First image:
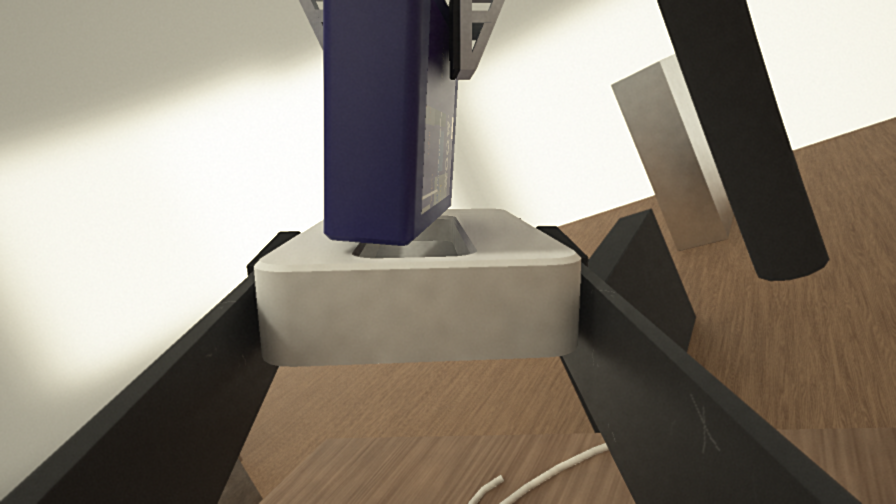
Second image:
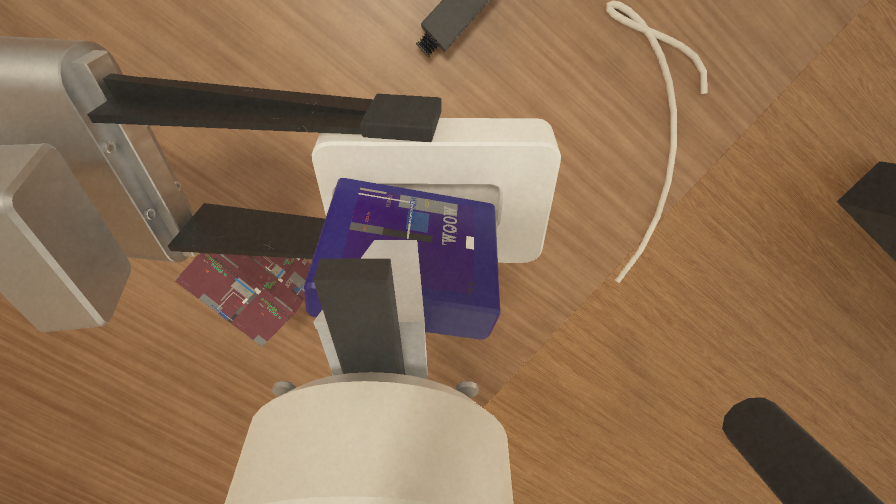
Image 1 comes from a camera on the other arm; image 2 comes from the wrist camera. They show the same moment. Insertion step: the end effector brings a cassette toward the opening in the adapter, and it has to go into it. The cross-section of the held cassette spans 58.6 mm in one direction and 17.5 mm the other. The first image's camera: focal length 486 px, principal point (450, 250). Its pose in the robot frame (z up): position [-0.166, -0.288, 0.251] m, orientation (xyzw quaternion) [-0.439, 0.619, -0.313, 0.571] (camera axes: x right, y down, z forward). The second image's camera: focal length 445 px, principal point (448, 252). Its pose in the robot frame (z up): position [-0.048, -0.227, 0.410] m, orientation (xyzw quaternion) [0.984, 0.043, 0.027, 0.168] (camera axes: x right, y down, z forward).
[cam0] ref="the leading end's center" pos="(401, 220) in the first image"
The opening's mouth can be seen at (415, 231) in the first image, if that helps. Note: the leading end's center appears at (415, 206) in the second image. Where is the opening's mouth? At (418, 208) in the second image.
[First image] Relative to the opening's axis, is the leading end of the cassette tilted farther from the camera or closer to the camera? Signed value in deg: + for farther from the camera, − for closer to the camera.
2
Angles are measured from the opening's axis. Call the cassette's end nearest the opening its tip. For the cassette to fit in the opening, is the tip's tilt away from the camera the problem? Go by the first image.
Yes
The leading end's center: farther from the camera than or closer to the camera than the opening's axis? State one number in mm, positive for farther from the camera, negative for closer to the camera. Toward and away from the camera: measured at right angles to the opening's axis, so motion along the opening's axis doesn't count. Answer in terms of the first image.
-1
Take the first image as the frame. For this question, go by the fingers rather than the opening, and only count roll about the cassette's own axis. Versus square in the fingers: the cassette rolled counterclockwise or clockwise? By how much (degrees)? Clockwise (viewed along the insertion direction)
11 degrees clockwise
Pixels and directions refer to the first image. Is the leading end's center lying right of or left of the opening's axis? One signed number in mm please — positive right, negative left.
-3
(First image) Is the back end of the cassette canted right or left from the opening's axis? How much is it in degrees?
4 degrees right
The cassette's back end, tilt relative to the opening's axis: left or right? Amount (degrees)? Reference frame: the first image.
4 degrees right
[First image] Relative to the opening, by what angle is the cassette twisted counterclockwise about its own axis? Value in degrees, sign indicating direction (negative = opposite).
-11
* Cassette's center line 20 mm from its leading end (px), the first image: (403, 136)
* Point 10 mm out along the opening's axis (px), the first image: (414, 189)
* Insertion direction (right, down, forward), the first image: [0.01, 0.98, 0.19]
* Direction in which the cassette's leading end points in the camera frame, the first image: [-0.05, 0.98, 0.21]
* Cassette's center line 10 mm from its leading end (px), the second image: (413, 224)
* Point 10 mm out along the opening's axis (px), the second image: (417, 225)
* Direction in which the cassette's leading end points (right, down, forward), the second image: [0.04, -0.74, 0.67]
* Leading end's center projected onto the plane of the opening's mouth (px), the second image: (416, 201)
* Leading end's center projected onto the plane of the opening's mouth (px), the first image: (401, 231)
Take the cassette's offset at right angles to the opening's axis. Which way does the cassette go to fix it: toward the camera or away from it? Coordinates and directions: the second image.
Away from the camera, 3 mm.
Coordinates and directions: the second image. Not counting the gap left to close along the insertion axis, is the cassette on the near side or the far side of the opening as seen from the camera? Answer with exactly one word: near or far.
near
